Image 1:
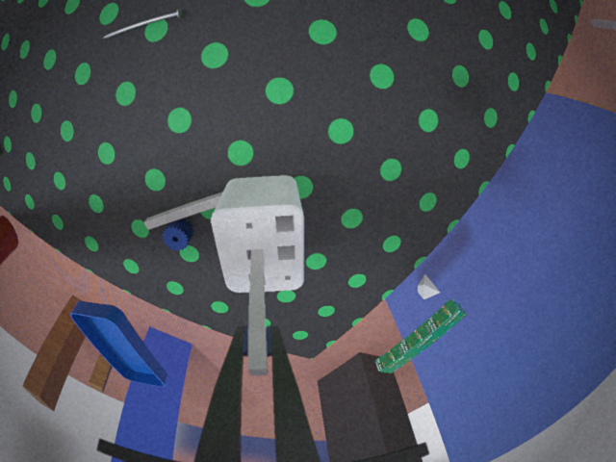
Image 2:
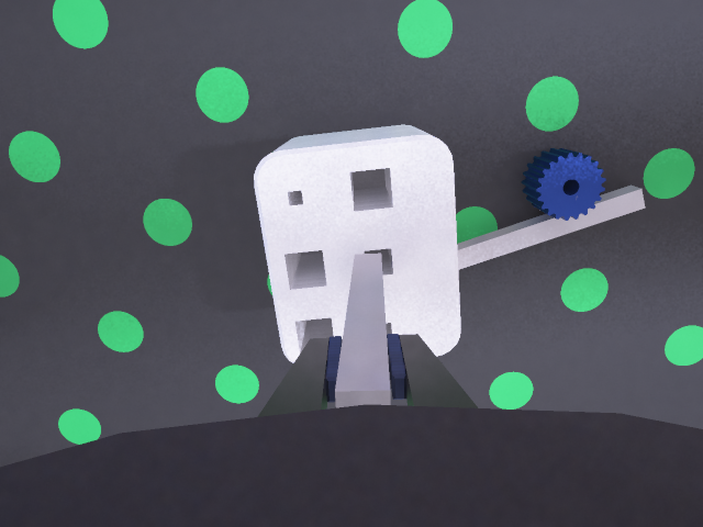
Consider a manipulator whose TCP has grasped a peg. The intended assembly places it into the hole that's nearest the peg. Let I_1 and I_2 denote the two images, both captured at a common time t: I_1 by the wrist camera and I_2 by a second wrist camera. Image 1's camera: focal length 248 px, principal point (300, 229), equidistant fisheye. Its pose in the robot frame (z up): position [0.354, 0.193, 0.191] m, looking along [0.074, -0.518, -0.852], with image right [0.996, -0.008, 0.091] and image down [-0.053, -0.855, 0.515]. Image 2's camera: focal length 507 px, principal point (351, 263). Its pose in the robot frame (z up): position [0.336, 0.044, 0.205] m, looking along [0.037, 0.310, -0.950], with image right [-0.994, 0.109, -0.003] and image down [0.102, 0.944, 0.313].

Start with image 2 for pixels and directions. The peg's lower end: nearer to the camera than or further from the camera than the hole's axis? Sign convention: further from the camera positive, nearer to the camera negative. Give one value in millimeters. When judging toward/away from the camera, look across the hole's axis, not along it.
0.6
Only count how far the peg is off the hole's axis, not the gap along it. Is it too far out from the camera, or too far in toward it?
Too far out from the camera, 0.6 mm.
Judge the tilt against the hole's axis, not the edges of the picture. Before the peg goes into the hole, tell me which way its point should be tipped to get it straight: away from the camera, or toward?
Toward
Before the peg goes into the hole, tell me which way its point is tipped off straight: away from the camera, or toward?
Away
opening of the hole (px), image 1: (253, 254)
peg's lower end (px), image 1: (257, 254)
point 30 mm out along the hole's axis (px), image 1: (249, 285)
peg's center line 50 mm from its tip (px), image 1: (257, 314)
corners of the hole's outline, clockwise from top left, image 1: (246, 250), (258, 249), (259, 259), (247, 259)
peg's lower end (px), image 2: (368, 266)
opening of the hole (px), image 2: (378, 262)
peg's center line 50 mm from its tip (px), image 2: (366, 329)
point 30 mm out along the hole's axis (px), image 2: (384, 299)
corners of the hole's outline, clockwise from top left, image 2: (363, 251), (391, 248), (393, 274), (366, 276)
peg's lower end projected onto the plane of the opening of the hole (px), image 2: (368, 266)
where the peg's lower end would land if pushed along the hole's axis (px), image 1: (257, 253)
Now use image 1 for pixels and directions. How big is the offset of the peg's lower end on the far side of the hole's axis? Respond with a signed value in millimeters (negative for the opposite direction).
-1.3
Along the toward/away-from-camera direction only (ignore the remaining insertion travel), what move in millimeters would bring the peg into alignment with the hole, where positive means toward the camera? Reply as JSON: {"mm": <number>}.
{"mm": -1.3}
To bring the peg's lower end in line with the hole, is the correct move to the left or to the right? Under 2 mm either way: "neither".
left
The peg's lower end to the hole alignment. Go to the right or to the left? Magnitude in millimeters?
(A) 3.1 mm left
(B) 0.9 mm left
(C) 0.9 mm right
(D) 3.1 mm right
A
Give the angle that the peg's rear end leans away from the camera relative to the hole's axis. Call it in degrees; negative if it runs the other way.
2.9
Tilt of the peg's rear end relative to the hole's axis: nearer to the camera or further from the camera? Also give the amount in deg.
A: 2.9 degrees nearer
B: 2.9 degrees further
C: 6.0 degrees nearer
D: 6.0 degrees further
B
